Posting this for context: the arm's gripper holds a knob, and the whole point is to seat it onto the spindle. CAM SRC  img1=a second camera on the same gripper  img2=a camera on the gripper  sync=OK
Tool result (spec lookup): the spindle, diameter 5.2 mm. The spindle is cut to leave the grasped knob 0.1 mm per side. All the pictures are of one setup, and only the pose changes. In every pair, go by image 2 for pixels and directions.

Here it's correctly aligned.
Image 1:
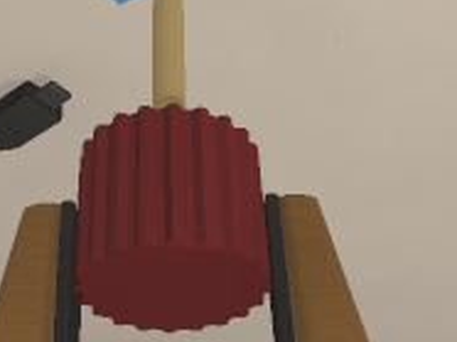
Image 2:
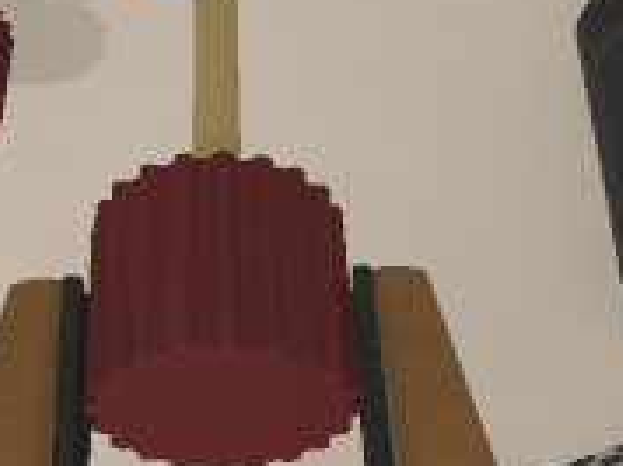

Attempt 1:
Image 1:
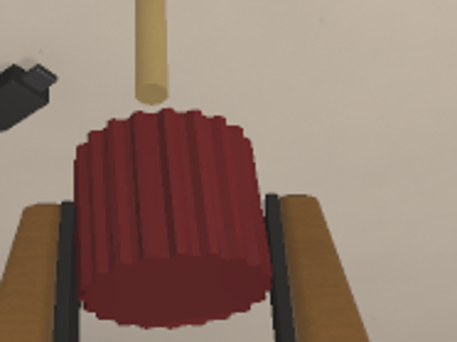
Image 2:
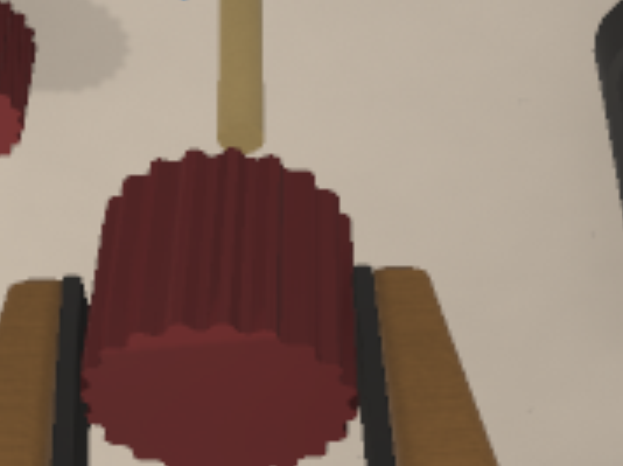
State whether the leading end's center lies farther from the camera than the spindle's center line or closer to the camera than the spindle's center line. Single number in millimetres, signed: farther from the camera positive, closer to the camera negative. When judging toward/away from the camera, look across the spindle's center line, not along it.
0.9
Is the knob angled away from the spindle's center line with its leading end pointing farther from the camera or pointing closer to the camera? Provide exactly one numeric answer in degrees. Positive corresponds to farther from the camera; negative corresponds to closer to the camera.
4
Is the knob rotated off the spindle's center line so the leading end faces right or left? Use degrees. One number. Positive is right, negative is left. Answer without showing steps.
3
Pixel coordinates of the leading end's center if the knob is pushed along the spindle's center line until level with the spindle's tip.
[227, 144]

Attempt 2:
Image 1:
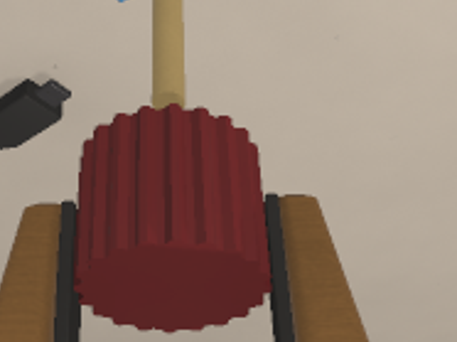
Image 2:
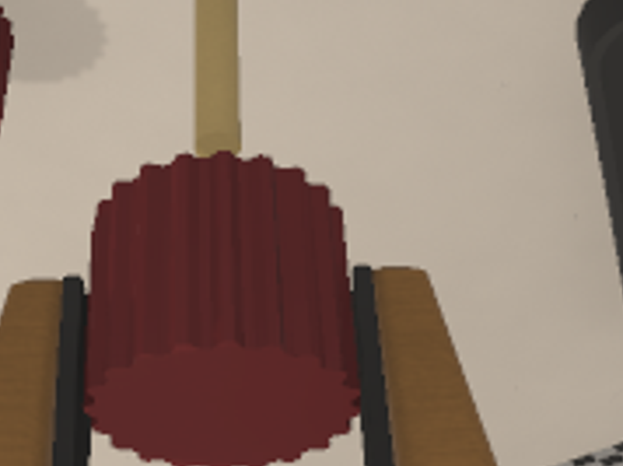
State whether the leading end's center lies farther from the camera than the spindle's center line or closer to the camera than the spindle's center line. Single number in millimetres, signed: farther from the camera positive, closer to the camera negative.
0.1
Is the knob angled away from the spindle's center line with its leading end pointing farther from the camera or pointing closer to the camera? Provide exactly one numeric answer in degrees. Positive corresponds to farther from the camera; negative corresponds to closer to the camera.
0
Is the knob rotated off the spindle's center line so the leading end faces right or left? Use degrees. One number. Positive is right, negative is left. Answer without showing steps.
0
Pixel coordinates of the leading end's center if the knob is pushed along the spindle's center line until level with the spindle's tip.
[217, 148]

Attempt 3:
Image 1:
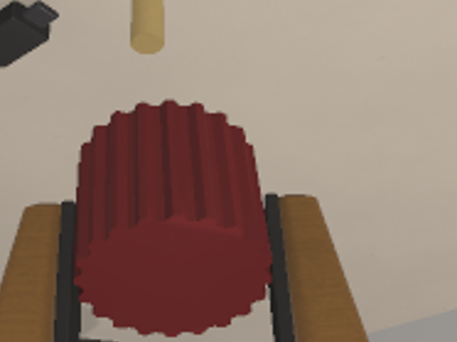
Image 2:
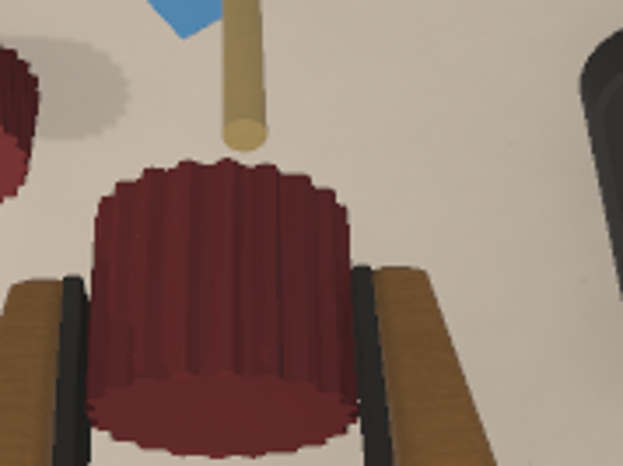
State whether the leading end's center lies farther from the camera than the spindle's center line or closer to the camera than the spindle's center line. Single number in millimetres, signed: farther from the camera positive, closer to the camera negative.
-5.2
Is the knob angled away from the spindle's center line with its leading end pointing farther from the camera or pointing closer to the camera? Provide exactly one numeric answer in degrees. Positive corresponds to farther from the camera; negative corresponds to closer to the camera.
-15
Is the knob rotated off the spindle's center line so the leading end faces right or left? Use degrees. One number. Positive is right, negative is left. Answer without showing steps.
2
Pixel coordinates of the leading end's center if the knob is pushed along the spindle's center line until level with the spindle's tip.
[221, 102]

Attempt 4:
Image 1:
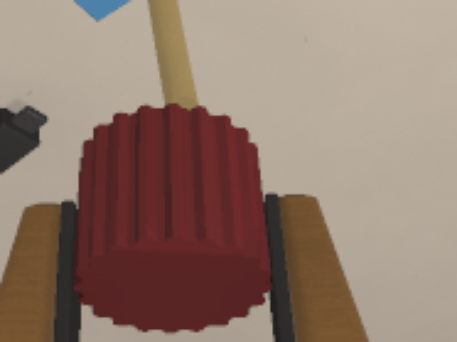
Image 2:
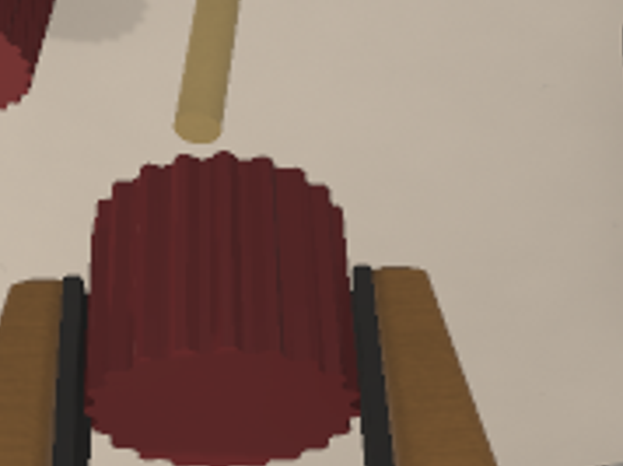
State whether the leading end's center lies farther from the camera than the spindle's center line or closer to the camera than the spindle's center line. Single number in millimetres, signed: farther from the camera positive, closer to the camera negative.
1.3
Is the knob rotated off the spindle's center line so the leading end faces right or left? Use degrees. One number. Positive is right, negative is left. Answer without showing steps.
-7
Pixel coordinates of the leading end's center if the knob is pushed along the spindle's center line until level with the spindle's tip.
[230, 141]

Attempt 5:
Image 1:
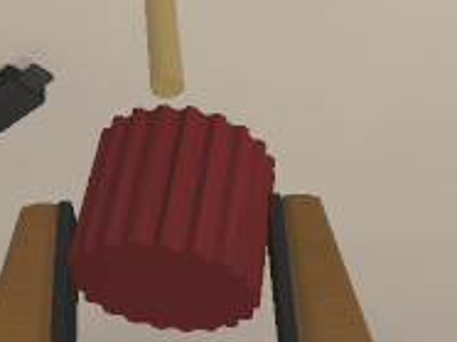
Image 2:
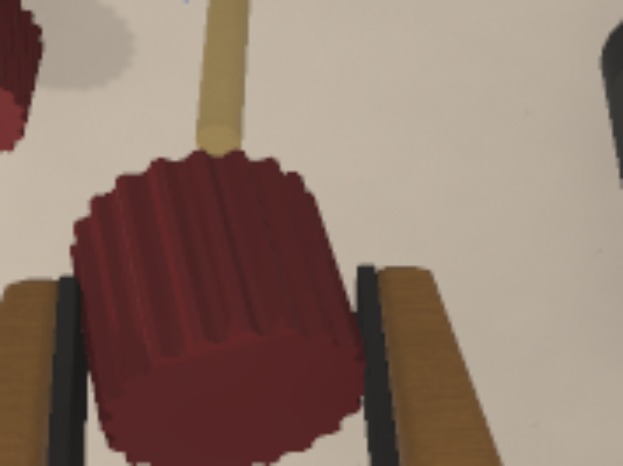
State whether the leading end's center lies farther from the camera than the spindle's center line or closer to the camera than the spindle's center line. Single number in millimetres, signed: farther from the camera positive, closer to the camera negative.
-0.3
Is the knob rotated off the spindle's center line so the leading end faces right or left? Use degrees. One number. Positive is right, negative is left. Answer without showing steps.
-14
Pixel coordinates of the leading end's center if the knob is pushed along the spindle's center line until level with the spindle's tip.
[202, 137]
